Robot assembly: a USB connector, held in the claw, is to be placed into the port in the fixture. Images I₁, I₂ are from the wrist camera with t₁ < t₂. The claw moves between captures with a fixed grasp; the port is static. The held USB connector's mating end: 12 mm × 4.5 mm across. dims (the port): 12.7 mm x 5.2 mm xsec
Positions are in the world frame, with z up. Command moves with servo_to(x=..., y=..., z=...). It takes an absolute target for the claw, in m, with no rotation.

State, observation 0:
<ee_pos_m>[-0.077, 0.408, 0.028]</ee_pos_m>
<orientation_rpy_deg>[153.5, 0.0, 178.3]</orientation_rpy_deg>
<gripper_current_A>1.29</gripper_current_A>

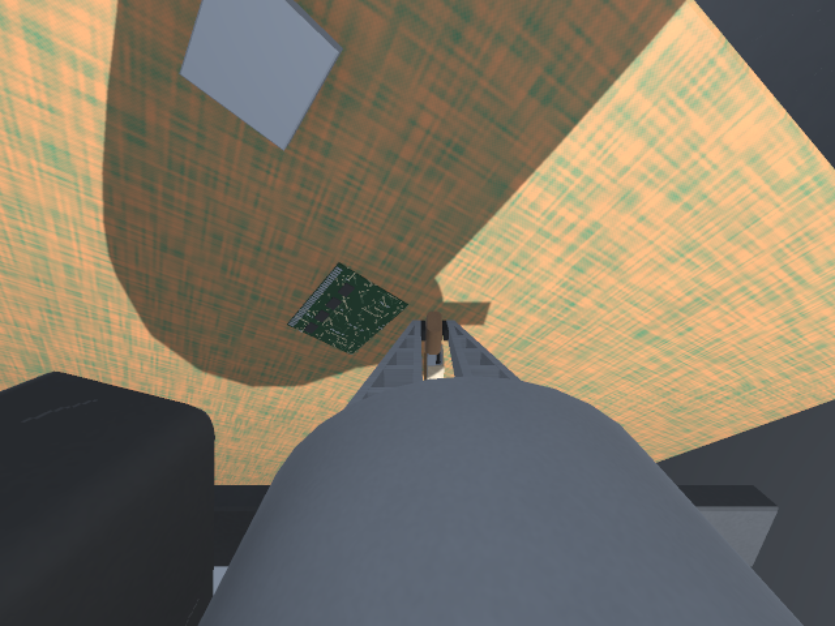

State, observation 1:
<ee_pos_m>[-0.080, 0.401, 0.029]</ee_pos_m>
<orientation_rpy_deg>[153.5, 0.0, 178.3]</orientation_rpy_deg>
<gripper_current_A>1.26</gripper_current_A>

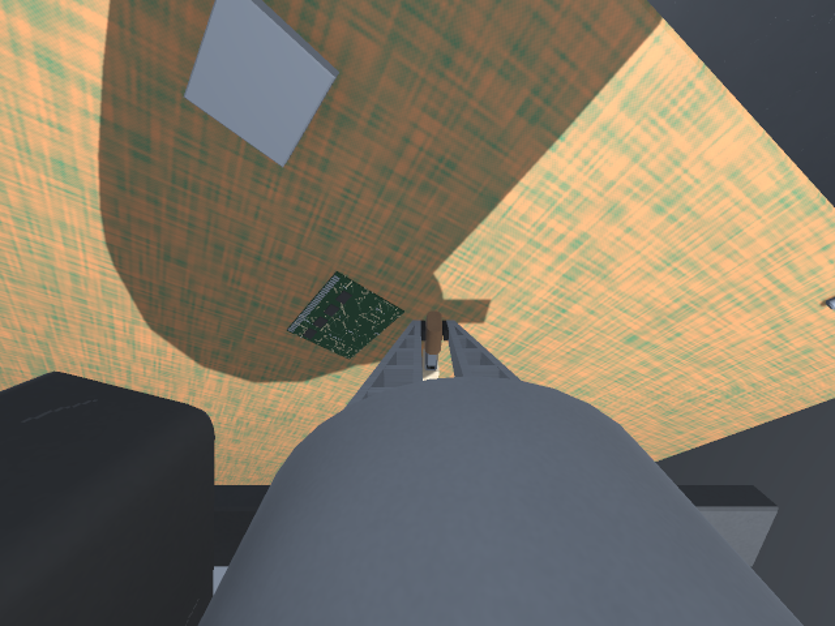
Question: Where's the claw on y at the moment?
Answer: 0.401 m
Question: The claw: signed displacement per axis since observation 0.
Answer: [-0.003, -0.007, 0.001]
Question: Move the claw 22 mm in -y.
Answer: servo_to(x=-0.080, y=0.379, z=0.029)
